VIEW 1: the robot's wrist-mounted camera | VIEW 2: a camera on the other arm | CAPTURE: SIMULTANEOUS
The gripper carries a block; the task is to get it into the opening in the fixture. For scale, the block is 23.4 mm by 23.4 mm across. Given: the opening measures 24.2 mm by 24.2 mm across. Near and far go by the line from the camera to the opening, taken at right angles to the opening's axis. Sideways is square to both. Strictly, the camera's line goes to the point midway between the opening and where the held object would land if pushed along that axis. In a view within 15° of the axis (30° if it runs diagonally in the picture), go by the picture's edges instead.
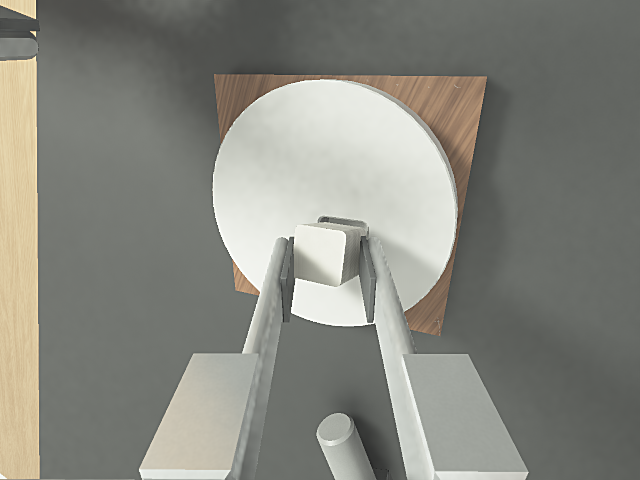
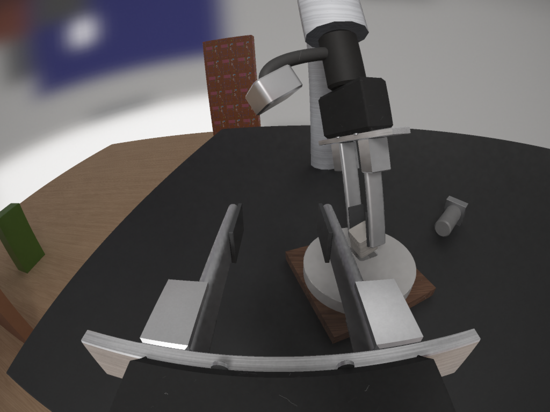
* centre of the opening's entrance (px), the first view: (341, 243)
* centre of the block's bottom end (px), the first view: (340, 248)
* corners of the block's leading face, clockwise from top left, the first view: (321, 221), (366, 228), (360, 276), (316, 267)
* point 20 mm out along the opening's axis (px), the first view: (328, 260)
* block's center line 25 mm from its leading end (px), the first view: (319, 254)
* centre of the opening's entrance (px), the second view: (363, 251)
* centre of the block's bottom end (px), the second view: (364, 247)
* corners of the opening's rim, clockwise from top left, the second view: (349, 248), (366, 242), (378, 254), (360, 261)
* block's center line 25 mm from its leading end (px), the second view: (362, 232)
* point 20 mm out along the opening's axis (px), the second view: (366, 237)
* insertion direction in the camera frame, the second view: [0.06, 0.86, 0.50]
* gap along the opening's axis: 5.7 mm
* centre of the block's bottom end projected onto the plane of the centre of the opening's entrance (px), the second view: (363, 250)
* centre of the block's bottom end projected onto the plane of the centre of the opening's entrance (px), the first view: (343, 244)
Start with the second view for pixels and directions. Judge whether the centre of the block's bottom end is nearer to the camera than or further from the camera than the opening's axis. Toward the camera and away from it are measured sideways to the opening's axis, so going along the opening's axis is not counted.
further
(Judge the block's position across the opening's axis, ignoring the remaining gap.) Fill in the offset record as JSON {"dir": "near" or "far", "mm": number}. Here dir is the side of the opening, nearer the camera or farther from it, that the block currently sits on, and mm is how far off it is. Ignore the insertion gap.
{"dir": "far", "mm": 1.1}
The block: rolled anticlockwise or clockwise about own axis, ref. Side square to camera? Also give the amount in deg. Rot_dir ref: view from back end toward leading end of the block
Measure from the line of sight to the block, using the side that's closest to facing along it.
anticlockwise, 30.0 deg
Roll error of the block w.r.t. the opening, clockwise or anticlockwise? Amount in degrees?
anticlockwise, 0.9 deg
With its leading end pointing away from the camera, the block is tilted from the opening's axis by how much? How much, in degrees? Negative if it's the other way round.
15.0
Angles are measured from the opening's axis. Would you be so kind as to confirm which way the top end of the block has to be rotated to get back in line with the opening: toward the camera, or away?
Away
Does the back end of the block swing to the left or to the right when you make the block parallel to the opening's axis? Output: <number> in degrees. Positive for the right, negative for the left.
9.5
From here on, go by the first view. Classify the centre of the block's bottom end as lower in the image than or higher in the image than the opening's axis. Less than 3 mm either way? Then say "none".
none
